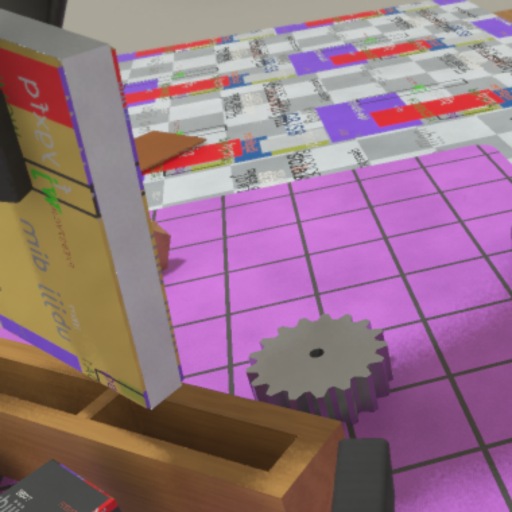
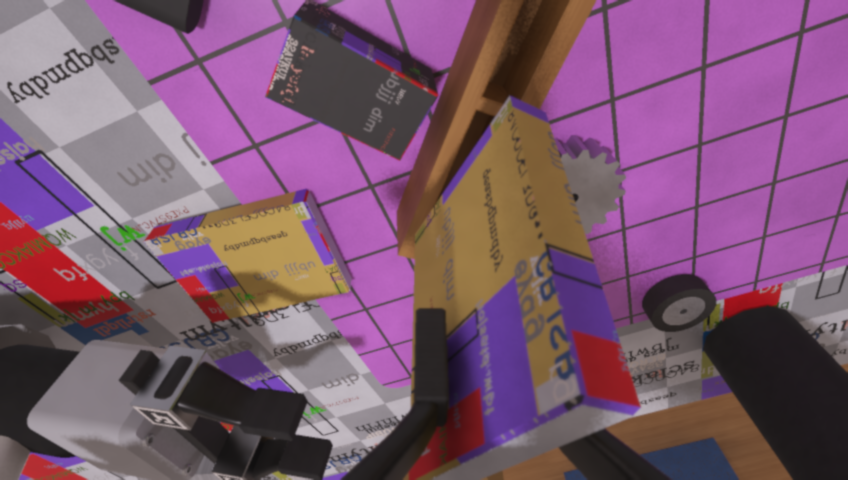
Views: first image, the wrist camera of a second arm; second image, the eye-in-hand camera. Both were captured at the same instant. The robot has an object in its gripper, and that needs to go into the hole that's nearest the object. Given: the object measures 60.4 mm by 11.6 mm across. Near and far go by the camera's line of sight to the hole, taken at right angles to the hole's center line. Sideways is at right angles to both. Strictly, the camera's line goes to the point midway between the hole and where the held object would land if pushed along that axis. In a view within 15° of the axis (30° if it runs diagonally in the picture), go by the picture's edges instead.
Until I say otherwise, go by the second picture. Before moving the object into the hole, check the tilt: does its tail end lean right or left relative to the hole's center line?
left

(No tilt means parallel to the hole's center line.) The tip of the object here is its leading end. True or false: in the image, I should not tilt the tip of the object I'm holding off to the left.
False

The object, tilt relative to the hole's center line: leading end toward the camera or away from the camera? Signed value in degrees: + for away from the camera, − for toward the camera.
-9

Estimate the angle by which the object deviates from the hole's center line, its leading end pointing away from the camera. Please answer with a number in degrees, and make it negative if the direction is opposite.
-9

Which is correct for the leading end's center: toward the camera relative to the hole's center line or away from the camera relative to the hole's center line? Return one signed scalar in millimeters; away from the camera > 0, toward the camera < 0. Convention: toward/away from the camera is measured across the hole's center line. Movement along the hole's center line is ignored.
-19.8

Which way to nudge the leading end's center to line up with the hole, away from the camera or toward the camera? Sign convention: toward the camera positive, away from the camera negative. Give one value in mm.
-19.8

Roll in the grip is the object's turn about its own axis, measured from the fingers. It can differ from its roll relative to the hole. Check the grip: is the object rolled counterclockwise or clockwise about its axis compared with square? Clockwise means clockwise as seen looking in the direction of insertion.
clockwise

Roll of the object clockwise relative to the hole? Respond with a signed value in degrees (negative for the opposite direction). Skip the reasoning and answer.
+5

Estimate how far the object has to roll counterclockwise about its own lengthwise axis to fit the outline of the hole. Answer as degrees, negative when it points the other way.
+5
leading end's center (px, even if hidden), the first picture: [78, 349]
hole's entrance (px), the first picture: [189, 425]
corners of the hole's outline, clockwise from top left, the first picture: [88, 417], [123, 387], [297, 433], [267, 469]
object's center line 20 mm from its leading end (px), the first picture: [58, 285]
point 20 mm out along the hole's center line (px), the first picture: [165, 366]
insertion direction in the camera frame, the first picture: [0.11, 0.82, 0.56]
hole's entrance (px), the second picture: [460, 188]
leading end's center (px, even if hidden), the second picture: [471, 179]
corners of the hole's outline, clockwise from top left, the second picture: [476, 110], [510, 122], [447, 250], [418, 244]
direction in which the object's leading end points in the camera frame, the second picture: [0.01, -0.75, 0.66]
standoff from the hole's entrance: 27.5 mm
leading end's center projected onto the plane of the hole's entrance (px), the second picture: [459, 141]
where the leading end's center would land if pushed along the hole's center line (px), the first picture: [117, 429]

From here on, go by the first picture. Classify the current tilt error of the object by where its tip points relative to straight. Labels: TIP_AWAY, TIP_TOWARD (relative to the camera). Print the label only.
TIP_AWAY

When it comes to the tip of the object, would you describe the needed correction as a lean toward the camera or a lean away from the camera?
Toward
